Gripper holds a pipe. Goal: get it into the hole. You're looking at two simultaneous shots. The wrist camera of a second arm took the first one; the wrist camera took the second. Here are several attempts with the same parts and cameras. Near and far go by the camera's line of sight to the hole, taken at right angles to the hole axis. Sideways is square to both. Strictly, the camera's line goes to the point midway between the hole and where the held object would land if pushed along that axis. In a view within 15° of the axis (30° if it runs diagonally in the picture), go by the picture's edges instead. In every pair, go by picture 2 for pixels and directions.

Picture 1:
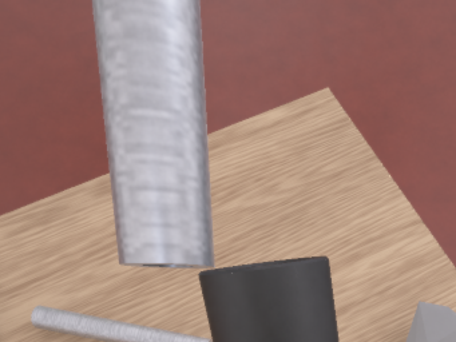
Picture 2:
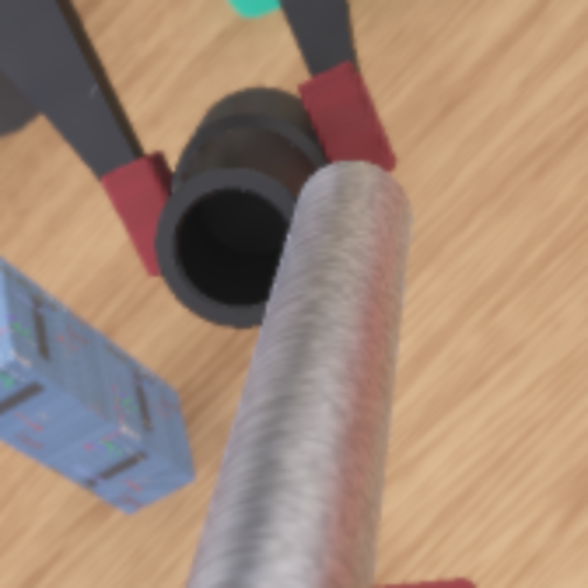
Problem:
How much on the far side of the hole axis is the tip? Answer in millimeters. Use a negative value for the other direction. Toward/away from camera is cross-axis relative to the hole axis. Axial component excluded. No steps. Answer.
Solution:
-7.7
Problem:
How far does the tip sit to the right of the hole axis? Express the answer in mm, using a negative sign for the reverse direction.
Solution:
13.2
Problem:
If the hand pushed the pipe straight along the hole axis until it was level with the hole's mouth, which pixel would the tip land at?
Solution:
[354, 214]
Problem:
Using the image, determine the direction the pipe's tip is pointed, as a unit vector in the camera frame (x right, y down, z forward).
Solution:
[0.05, -0.64, 0.77]
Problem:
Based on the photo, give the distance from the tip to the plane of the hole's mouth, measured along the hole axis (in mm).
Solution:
1.3 mm

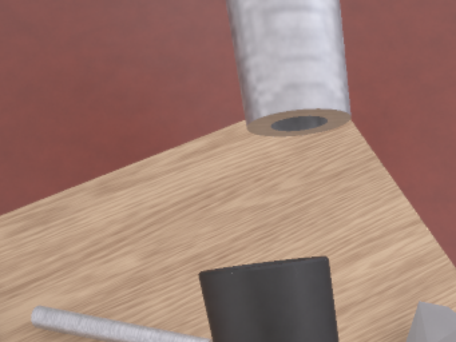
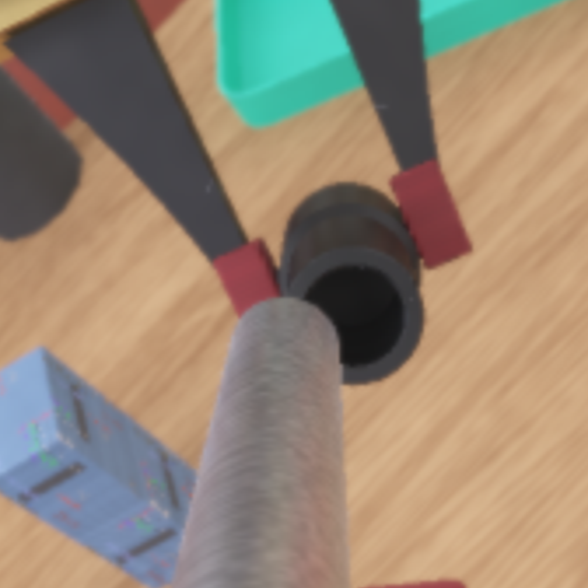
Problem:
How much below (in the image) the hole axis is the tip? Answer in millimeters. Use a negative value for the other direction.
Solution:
-0.5
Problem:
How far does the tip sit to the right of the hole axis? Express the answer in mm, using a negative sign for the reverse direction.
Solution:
-9.3
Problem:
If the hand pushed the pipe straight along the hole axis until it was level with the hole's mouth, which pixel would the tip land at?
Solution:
[288, 316]
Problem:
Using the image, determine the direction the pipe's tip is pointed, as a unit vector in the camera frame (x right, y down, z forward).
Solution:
[-0.06, -0.44, 0.89]
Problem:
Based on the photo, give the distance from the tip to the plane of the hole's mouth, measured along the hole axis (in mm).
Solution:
17.3 mm

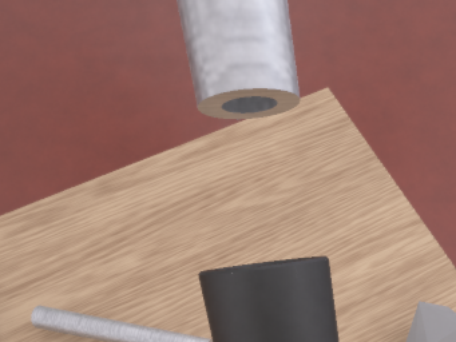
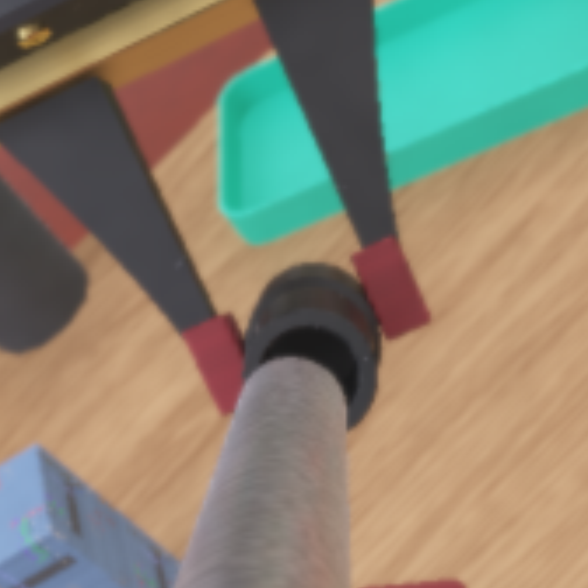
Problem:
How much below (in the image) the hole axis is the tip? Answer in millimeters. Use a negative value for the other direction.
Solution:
0.1
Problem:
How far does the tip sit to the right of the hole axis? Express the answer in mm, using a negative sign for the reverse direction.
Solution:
-1.9
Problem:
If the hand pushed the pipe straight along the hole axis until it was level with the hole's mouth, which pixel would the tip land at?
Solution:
[297, 378]
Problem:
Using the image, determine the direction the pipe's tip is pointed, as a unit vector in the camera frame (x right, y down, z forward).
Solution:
[-0.05, -0.35, 0.94]
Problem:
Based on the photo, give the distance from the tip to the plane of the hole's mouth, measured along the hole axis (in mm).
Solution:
21.0 mm

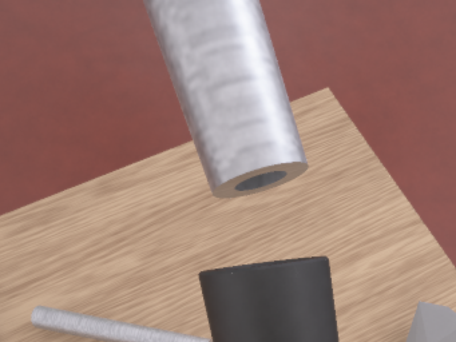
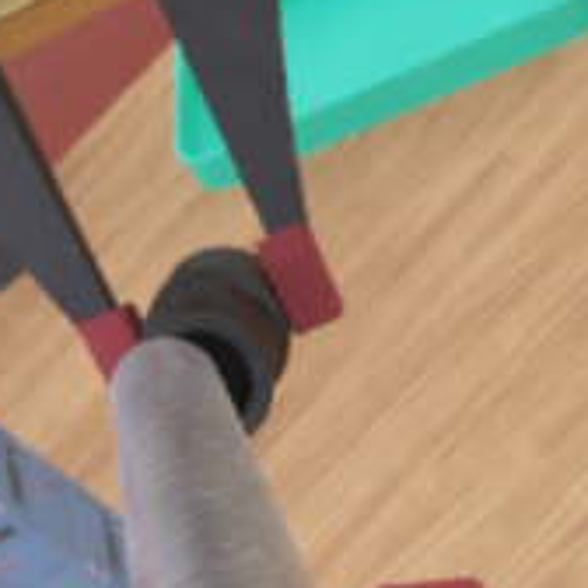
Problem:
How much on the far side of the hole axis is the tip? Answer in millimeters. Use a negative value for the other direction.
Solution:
-0.7
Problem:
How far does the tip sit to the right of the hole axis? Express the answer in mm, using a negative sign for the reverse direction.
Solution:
-3.7
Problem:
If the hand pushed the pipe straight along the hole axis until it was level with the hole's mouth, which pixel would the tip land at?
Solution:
[176, 370]
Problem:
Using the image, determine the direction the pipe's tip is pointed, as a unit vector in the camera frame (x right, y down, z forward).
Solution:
[-0.24, -0.38, 0.89]
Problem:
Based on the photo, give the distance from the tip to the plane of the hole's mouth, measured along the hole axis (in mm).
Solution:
11.1 mm

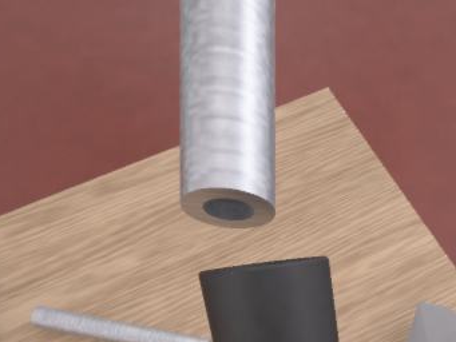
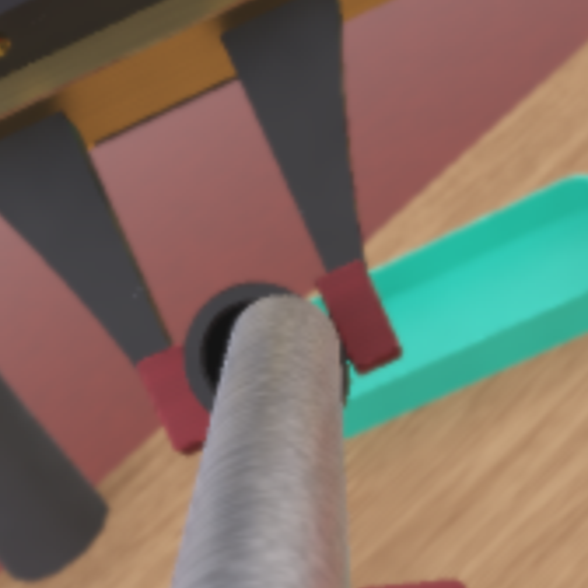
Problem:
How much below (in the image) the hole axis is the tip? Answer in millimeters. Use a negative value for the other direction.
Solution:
-0.3
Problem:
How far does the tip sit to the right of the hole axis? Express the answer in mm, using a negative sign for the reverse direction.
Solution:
4.4
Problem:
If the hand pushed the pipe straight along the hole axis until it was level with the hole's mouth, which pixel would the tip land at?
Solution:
[289, 354]
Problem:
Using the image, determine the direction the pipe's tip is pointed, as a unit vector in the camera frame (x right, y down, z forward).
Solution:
[-0.06, -0.45, 0.89]
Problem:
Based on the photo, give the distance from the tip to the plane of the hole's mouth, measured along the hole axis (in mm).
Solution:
8.3 mm
